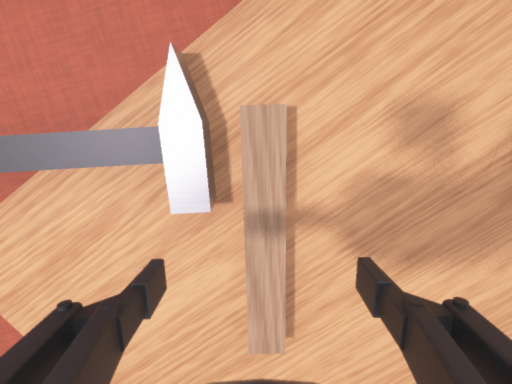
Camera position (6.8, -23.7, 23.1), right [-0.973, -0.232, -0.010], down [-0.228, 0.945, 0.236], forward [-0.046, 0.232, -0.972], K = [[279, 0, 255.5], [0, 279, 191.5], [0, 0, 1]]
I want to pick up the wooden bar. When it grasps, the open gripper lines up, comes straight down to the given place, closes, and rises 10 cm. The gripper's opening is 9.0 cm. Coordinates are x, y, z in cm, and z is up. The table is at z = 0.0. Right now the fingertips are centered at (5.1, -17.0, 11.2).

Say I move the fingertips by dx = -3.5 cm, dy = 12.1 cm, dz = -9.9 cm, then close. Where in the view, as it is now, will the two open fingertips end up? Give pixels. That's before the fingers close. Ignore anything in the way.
(216, 340) and (314, 339)

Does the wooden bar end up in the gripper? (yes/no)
yes

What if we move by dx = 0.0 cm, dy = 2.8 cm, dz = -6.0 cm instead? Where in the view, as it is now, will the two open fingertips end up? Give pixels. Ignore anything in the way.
(187, 264) and (314, 263)

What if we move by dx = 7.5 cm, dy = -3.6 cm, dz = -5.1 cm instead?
(81, 152) and (228, 150)

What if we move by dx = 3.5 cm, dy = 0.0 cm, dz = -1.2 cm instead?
(107, 247) and (282, 245)
